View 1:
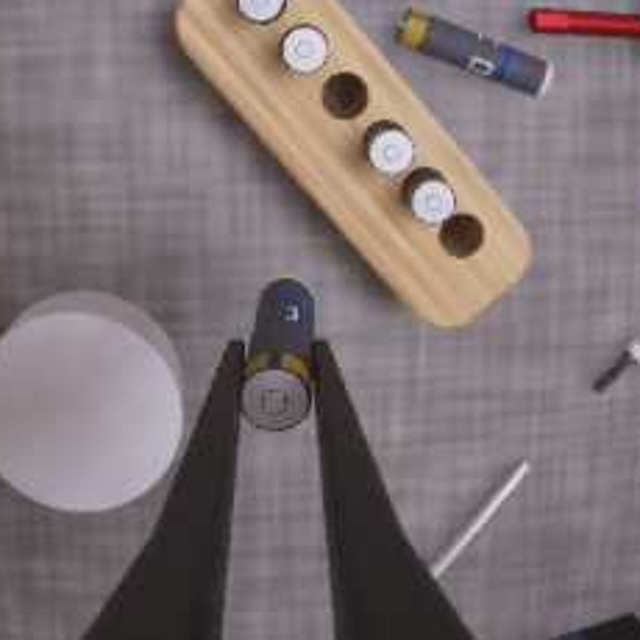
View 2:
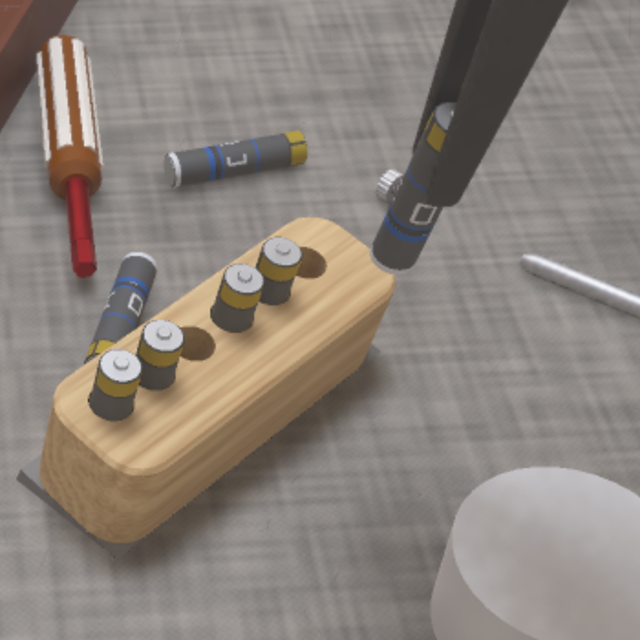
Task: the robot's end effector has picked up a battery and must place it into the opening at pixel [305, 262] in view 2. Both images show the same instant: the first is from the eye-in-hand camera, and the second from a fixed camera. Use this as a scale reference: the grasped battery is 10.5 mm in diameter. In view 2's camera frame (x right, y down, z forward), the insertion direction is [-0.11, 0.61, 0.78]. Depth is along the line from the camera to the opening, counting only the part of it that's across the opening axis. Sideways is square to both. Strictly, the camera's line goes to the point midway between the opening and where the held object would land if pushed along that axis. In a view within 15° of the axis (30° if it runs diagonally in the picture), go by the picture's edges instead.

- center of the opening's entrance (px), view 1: (461, 235)
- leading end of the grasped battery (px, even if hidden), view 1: (287, 301)
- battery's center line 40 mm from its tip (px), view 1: (276, 388)
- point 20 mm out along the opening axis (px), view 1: (478, 256)
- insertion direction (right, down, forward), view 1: [0.02, -0.16, 0.99]
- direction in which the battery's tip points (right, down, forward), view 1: [0.05, -0.18, 0.98]
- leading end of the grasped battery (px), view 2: (391, 258)
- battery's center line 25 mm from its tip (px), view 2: (428, 182)
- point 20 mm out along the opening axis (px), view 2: (324, 210)
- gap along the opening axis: 48 mm
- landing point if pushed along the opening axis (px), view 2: (335, 389)
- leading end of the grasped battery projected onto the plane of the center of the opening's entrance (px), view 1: (288, 240)

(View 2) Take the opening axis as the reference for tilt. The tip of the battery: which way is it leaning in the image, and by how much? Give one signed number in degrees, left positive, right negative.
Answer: 1.7°

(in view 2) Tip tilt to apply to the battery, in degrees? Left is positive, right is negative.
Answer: -1.7°

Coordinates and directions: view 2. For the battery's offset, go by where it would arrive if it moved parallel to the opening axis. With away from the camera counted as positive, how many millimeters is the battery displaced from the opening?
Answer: -38 mm

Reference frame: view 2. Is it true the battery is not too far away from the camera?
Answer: Yes

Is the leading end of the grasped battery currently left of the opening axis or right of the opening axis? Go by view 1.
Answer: left

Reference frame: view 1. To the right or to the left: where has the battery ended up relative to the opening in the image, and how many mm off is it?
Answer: To the left, 42 mm
